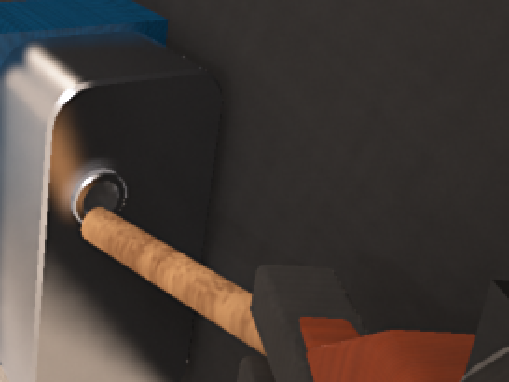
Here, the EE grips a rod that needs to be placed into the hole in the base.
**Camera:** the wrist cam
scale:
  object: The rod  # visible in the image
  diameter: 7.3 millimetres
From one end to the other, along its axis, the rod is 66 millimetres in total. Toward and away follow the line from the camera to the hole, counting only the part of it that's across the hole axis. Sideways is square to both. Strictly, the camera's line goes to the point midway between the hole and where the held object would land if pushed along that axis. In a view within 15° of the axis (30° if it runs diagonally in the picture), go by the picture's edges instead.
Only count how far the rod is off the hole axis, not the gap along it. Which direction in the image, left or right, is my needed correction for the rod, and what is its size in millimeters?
Right, 4.3 mm
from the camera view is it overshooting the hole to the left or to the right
to the left
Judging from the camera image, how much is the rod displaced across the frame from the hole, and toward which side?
4.3 mm toward the left
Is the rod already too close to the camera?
No
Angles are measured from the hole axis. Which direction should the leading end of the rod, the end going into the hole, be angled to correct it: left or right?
right
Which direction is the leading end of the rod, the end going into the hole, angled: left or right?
left
